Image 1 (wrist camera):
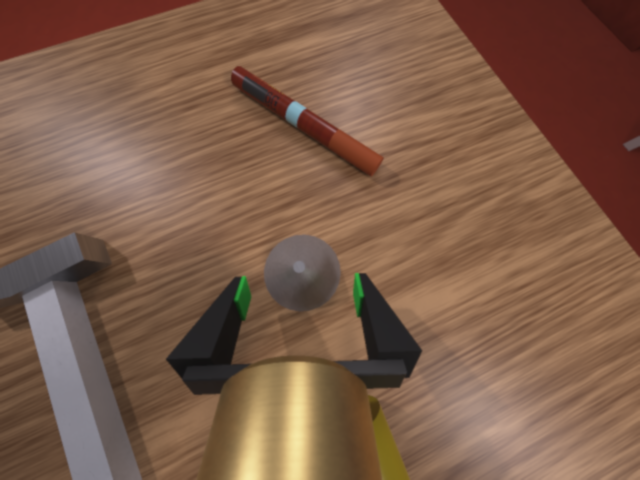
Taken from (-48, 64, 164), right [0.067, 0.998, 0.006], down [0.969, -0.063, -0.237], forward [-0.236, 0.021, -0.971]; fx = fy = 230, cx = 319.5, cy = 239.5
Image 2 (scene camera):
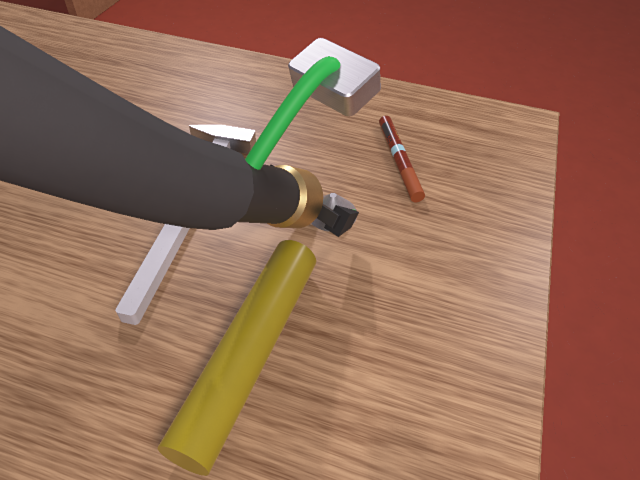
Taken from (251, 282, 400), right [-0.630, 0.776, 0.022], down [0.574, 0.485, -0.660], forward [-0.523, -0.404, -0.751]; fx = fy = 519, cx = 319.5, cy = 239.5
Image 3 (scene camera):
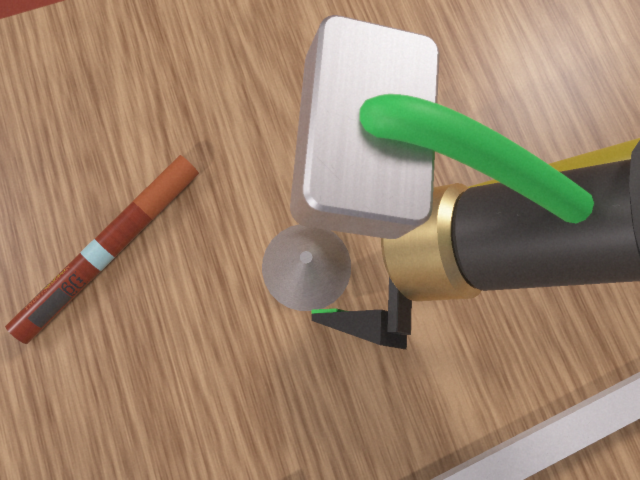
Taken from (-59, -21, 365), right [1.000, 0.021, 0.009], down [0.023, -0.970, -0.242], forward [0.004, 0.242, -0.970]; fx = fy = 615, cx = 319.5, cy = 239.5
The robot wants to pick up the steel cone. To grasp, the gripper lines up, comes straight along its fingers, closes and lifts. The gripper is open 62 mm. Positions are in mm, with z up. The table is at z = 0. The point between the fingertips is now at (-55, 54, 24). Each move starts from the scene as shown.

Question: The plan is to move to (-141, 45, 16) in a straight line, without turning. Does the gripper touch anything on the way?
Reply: No.

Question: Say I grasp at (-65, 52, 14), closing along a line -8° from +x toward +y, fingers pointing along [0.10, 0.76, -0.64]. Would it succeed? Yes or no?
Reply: No

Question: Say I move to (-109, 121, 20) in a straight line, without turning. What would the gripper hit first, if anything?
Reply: The steel cone
